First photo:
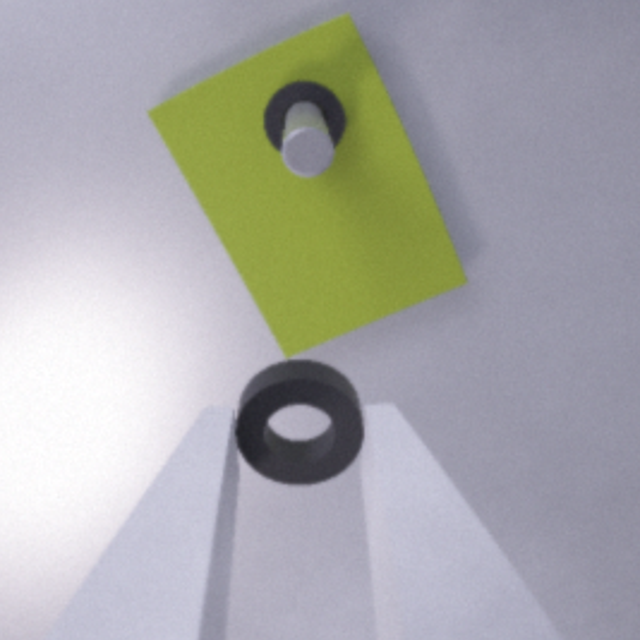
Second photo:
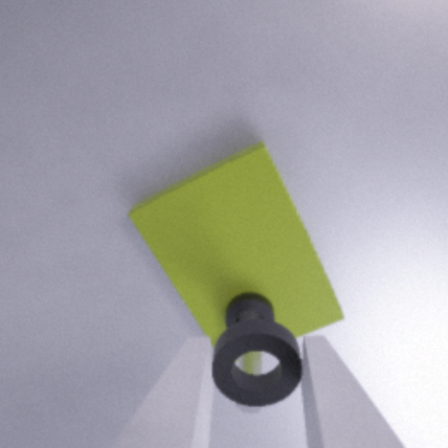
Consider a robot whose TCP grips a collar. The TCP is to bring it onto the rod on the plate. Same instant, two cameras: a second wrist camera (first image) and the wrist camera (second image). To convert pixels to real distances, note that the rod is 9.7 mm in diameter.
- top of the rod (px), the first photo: (307, 152)
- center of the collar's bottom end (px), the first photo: (299, 412)
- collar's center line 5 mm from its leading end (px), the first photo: (299, 428)
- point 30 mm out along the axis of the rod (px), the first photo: (311, 184)
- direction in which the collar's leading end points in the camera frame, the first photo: [0.02, -0.60, 0.80]
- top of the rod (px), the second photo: (250, 404)
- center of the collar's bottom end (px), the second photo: (256, 355)
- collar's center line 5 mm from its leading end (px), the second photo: (256, 367)
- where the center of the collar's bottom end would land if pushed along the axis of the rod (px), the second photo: (255, 301)
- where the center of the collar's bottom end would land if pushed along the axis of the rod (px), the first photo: (299, 346)

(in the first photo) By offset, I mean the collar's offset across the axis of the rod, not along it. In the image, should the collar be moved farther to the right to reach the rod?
Yes

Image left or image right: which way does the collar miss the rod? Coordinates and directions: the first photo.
Image left

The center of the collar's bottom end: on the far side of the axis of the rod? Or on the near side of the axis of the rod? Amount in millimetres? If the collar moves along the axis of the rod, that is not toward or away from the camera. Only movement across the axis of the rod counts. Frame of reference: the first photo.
far side, 40.2 mm

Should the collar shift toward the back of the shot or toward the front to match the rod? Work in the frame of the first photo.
Toward the front
